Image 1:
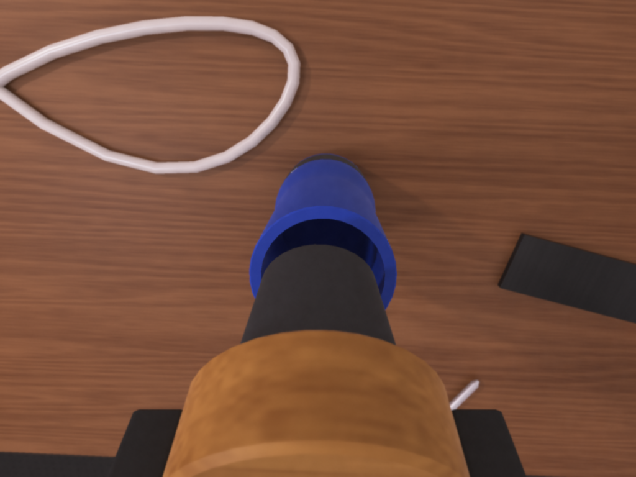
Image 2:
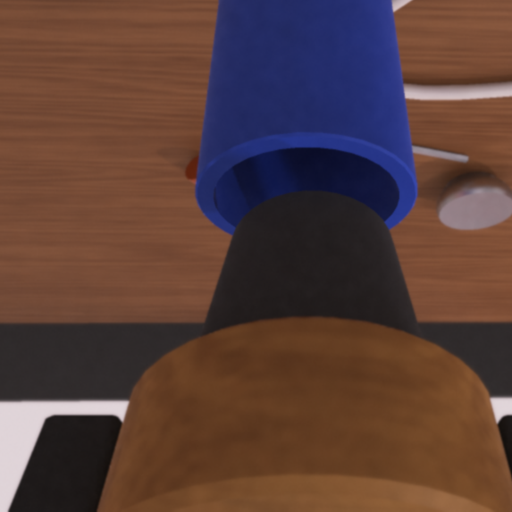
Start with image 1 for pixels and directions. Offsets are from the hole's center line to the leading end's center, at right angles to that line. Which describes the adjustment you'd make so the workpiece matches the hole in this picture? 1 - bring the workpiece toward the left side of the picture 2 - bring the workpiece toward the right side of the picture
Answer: 2
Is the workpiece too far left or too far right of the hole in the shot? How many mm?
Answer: Left, 0.9 mm
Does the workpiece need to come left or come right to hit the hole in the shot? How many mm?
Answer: Right, 0.9 mm
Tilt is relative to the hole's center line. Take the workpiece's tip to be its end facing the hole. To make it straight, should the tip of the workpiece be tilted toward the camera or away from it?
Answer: The tip should be tilted 19° away from the camera.
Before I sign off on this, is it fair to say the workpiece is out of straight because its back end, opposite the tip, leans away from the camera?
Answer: Yes
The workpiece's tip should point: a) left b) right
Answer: b
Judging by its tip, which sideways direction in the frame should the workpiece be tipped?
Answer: Right
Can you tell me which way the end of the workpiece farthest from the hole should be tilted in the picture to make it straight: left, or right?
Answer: Left
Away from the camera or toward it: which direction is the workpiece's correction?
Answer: Away from the camera.
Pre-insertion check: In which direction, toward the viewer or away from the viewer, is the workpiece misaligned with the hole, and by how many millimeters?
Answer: Toward the viewer, 1.2 mm
